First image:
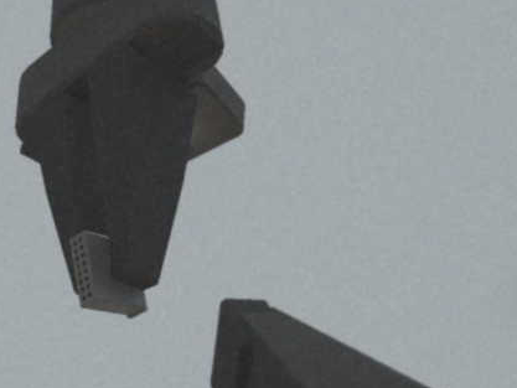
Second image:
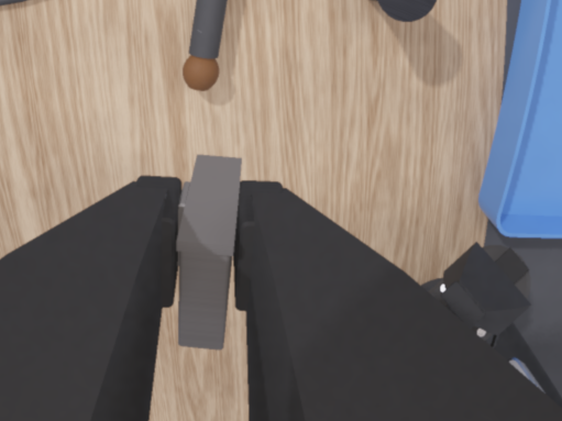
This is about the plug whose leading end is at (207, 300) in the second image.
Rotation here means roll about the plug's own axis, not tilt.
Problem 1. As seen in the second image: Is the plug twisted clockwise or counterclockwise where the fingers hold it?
clockwise
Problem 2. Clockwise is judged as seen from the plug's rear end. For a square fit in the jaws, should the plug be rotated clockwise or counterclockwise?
counterclockwise
